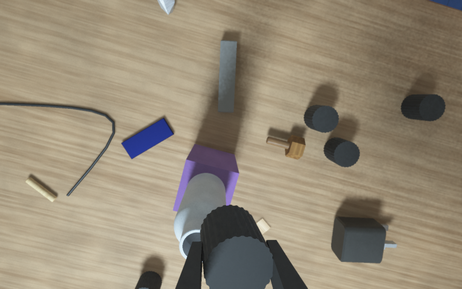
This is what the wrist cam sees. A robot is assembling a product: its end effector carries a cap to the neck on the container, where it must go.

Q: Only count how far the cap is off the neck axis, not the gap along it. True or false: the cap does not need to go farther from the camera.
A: False
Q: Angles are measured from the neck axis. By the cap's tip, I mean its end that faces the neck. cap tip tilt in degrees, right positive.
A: -6
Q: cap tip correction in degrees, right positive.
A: 6
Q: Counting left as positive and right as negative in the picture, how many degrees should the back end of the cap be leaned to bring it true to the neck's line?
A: 6°
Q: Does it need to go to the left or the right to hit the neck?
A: left
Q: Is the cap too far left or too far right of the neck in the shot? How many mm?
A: Right, 15 mm
